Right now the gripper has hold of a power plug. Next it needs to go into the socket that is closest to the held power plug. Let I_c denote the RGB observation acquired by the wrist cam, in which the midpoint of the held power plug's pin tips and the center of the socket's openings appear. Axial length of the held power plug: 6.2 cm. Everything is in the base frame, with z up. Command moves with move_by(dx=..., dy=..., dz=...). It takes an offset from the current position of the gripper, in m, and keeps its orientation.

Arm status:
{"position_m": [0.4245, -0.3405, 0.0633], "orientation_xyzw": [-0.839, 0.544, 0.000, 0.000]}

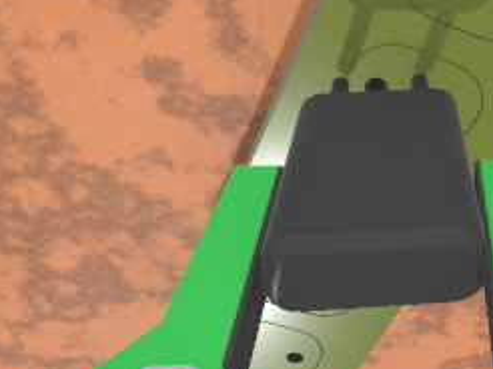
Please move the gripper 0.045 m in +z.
move_by(dx=0.0000, dy=0.0000, dz=0.0450)

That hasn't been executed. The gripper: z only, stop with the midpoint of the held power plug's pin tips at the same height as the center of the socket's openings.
move_by(dx=0.0000, dy=0.0000, dz=-0.0018)
